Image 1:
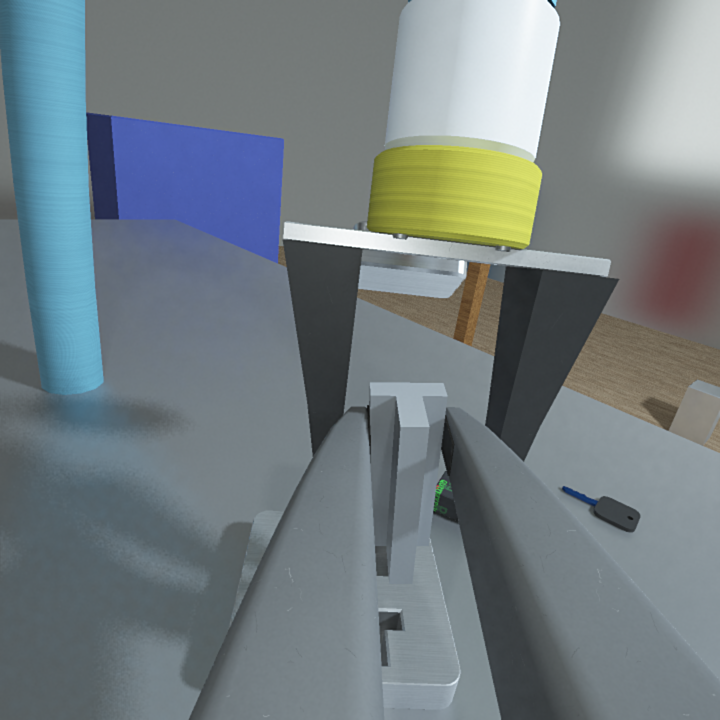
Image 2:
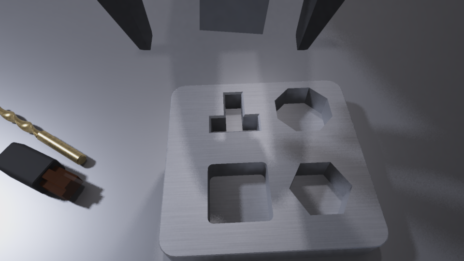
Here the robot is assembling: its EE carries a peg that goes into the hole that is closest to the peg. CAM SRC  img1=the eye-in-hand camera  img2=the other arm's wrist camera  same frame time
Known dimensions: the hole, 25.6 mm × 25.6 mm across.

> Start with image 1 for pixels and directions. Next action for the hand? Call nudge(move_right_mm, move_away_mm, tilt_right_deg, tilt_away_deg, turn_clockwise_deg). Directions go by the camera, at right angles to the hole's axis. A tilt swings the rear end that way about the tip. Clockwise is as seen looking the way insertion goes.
nudge(-2.7, 7.1, 5, 6, -1)
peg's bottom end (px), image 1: [397, 555]
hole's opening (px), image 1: [374, 635]
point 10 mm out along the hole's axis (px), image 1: [378, 619]
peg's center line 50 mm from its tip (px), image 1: [406, 450]
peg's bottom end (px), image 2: [230, 15]
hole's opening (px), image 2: [234, 111]
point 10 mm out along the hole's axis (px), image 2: [234, 99]
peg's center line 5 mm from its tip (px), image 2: [231, 3]
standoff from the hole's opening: 55 mm
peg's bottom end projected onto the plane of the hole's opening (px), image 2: [231, 100]
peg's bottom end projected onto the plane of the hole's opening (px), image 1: [378, 652]

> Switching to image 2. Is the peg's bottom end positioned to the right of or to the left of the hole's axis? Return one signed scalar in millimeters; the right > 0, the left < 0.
-1
